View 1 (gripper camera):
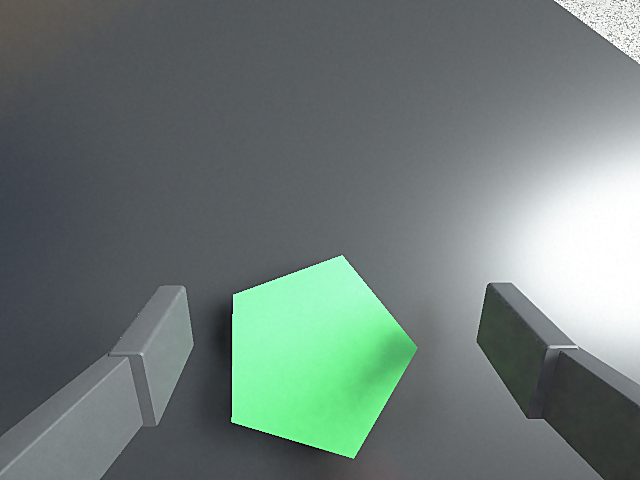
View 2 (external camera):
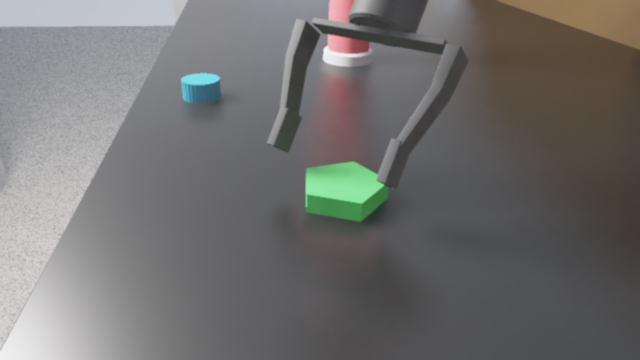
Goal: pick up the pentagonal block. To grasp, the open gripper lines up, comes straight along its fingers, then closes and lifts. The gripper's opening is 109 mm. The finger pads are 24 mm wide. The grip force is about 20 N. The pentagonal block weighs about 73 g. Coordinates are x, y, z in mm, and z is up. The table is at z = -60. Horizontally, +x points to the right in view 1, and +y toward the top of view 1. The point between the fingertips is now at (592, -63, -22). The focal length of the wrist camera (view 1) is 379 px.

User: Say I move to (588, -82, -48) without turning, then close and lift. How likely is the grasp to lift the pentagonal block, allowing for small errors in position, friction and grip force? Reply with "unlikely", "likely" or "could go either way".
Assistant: could go either way

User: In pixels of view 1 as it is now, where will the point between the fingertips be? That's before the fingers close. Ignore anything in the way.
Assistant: (325, 362)

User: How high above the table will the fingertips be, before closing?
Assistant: 12 mm

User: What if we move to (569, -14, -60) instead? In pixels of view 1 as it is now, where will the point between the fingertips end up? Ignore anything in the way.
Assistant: (285, 218)

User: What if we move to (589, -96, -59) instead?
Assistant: (326, 392)

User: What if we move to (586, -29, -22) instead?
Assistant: (320, 228)

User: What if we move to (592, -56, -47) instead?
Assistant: (332, 302)

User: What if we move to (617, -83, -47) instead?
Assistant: (392, 364)

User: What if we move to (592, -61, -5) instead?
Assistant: (340, 309)
